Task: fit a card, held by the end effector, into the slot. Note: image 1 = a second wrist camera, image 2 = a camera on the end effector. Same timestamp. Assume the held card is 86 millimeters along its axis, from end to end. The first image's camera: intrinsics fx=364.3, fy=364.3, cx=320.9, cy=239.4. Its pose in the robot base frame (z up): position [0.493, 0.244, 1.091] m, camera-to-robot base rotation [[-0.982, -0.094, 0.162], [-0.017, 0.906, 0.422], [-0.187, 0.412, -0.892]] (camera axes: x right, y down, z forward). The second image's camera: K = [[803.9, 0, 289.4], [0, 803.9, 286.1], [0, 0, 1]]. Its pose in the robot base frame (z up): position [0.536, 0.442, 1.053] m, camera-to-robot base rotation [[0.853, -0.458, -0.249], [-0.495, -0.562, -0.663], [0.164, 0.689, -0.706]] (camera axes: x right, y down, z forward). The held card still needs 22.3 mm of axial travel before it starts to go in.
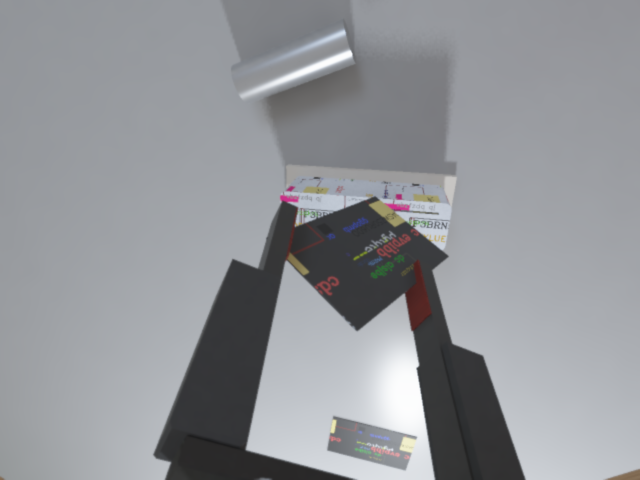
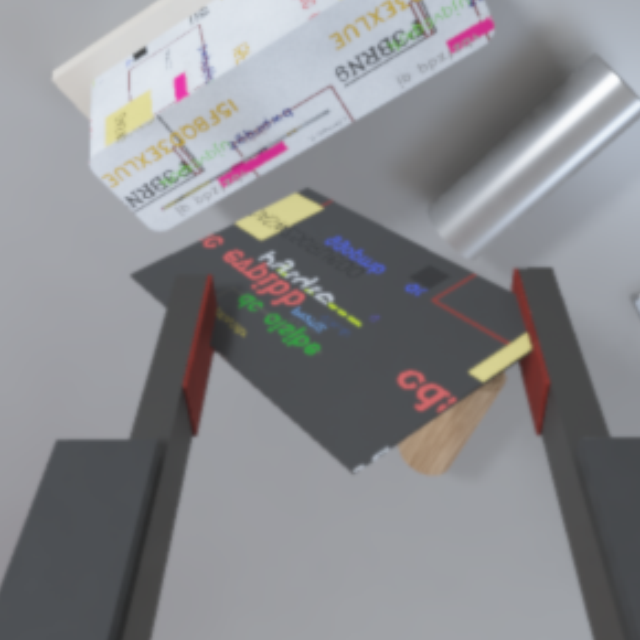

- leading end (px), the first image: (410,225)
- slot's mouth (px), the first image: (394,210)
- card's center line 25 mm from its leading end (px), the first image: (387,237)
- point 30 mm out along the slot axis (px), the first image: (393,228)
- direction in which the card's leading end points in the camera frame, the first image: [0.64, -0.29, 0.71]
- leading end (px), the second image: (223,229)
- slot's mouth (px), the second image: (242,161)
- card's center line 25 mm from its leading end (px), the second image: (278,266)
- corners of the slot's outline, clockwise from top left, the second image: (162,206), (325,110), (327,114), (165,209)
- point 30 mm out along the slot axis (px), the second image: (257,232)
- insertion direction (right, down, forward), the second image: [-0.16, -0.69, 0.71]
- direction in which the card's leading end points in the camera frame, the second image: [-0.57, -0.39, 0.72]
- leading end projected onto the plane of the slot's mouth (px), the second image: (214,177)
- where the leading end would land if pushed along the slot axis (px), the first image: (409,211)
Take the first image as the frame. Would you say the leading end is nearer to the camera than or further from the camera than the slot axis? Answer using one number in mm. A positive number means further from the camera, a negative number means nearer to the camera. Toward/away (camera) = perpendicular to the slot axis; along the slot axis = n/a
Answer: 1.4
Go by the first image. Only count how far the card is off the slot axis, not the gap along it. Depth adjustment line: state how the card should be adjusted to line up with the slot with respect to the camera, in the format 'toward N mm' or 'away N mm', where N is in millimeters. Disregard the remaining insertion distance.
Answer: toward 1.4 mm
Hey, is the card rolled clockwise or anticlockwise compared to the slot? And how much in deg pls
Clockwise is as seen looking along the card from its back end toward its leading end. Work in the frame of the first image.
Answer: 25° clockwise
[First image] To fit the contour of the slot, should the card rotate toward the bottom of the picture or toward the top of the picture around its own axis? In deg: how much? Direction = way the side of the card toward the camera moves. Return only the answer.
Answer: 25° up
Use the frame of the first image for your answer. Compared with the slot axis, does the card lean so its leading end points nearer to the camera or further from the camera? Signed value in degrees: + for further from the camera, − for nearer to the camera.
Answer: 6
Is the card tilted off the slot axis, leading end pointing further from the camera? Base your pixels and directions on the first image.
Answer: yes
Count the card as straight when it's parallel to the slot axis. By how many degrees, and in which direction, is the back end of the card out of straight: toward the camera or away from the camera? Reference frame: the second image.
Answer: 12°, toward the camera
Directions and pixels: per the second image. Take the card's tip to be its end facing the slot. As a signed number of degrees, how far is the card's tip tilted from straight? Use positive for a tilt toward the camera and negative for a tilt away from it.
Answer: -12°
